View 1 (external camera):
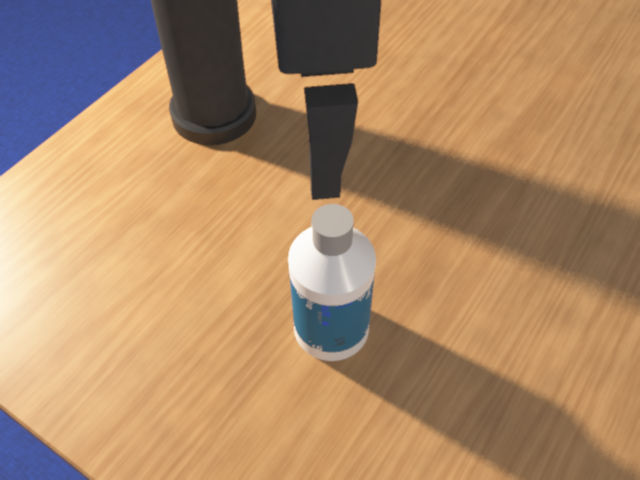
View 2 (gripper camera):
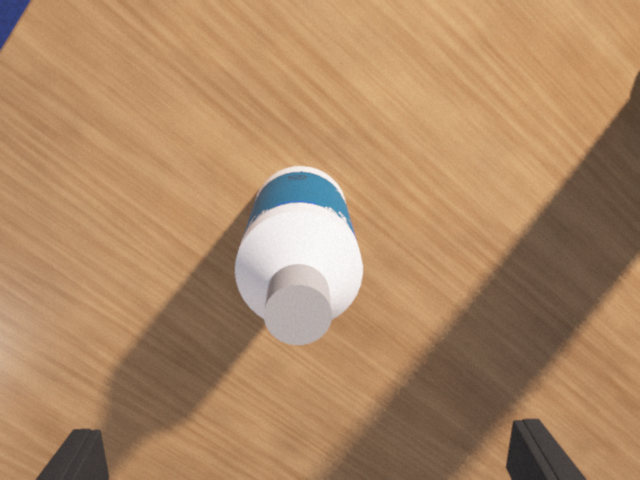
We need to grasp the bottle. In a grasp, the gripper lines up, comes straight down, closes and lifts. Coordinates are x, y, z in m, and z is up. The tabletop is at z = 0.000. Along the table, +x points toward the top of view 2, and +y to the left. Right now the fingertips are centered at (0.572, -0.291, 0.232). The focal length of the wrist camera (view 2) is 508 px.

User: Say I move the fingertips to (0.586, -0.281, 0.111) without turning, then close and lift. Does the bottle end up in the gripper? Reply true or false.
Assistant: false
